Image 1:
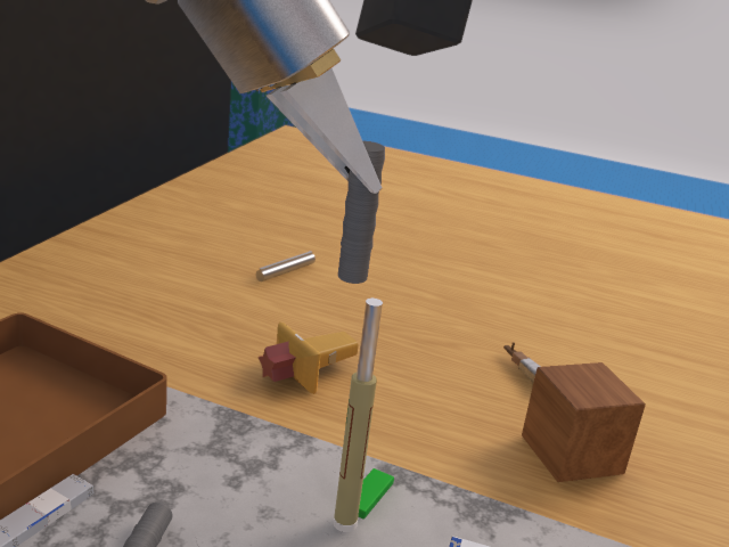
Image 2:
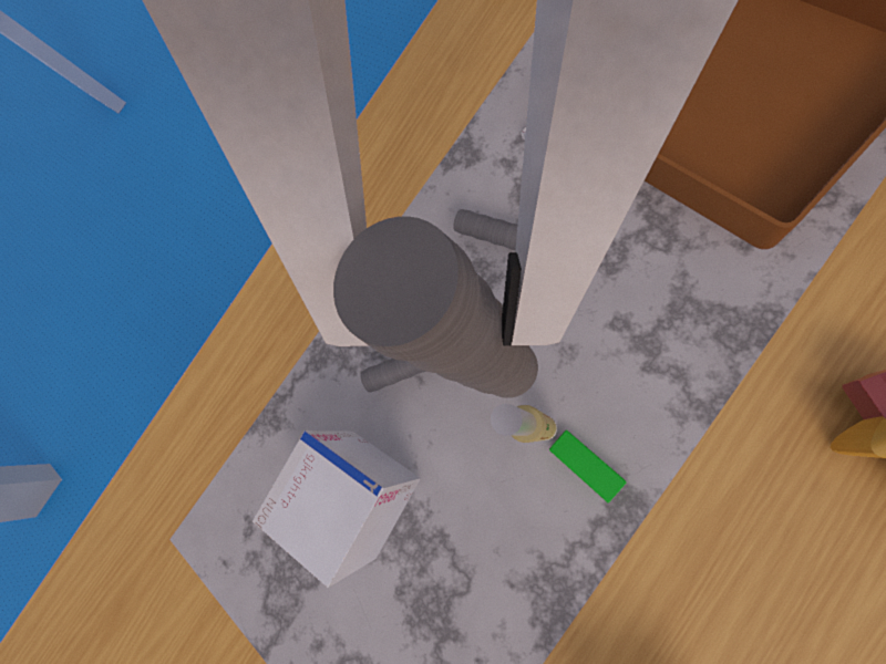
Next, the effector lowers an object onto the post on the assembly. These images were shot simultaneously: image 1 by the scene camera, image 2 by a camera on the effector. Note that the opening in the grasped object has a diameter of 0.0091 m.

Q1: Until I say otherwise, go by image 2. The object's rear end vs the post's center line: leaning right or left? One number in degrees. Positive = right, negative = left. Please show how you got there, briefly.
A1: Leading end at (507, 367)
50 mm back along its center line: (448, 322)
If it were straight, that would be at (459, 321)
The difference has a component of 10.6 px left
At about 6.35 px/mm, that's 10.6 / 6.35 = 1.7 mm
Its rear end leans asin(1.7 / 50) = 2° that way, so its leading end points right
=> -2

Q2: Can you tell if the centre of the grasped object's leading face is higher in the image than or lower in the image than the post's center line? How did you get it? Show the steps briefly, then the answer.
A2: Leading end at (507, 367), post at (506, 419)
Gap along the axis ≈ 13.3 mm
Pushed straight on, it lands at (514, 374)
Its miss has a component of 44.9 px up in the image
Scale that way ≈ 3.58 px/mm
Offset = 44.9 / 3.58 = 12.5 mm
=> Higher

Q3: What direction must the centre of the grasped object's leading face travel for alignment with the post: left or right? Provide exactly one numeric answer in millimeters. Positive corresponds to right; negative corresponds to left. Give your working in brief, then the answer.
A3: Leading end at (507, 367), post at (506, 419)
Gap along the axis ≈ 13.3 mm
Pushed straight on, it lands at (514, 374)
Its miss has a component of 10.0 px right
Scale that way ≈ 3.56 px/mm
Offset = 10.0 / 3.56 = 2.8 mm
=> -2.8
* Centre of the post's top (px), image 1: (374, 302)
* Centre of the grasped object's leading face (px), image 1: (352, 276)
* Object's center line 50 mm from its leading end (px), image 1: (364, 186)
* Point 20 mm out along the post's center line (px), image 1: (378, 267)
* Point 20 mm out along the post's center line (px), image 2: (493, 416)
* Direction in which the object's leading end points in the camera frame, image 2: [0.31, 0.21, 0.92]
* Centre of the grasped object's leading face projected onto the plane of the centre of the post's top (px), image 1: (349, 300)
